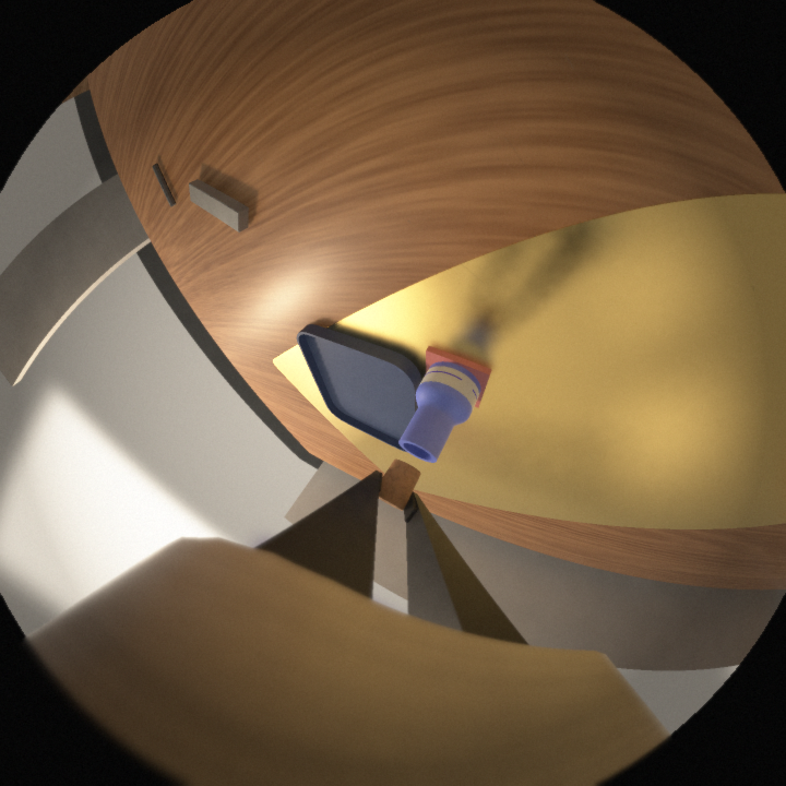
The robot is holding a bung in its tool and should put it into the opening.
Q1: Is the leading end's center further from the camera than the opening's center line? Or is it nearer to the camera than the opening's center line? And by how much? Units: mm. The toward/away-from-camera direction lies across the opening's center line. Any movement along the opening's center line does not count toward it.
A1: Can't tell exactly from this view: probably between 7 mm nearer and 4 mm further. A closer look or another angle would help.
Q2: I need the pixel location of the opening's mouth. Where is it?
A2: [417, 451]
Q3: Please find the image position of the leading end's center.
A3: [407, 467]
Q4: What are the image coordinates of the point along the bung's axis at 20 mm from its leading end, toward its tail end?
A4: [390, 496]
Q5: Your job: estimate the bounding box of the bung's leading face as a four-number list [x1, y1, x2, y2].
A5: [394, 459, 420, 474]
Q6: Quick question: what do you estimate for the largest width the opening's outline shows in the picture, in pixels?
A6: 32 px
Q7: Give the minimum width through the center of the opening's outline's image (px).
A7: 9 px
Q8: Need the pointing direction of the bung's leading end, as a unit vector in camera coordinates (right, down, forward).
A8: [0.49, -0.77, 0.40]
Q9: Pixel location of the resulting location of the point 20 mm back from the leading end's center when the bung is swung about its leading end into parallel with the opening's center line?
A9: [390, 496]
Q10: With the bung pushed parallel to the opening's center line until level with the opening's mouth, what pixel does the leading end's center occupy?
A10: [416, 451]
